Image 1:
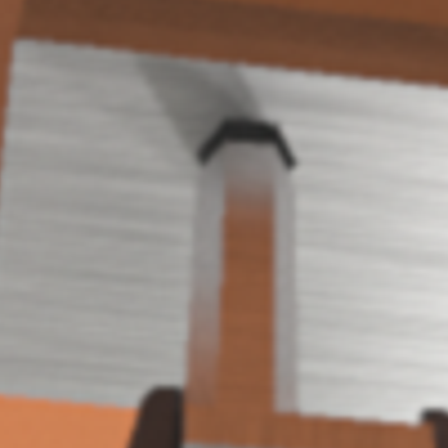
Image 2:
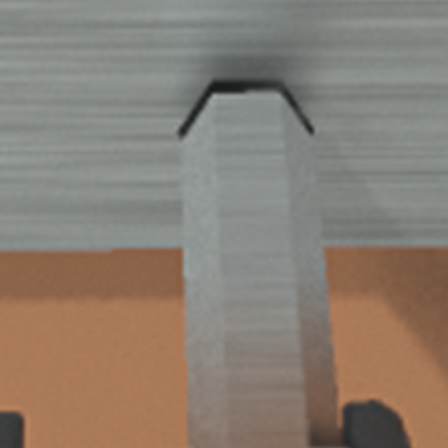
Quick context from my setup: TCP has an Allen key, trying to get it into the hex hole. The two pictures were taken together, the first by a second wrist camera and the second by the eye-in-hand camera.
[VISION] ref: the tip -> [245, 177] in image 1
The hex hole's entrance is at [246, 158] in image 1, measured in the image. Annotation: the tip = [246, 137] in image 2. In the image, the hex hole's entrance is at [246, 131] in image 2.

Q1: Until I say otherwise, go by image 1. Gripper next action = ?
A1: Shift the Allen key 0.8 mm closer to the camera. Then guide it straight in.
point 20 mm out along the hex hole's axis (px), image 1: [244, 290]
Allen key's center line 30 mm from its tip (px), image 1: [241, 390]
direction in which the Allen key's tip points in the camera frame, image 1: [-0.04, -0.40, 0.92]
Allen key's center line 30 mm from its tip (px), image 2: [264, 424]
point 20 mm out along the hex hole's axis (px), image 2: [257, 310]
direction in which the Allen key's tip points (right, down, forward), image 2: [-0.04, -0.40, 0.92]
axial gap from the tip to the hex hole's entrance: 1.9 mm
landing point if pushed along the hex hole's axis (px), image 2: [245, 121]
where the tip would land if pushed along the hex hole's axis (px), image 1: [245, 166]
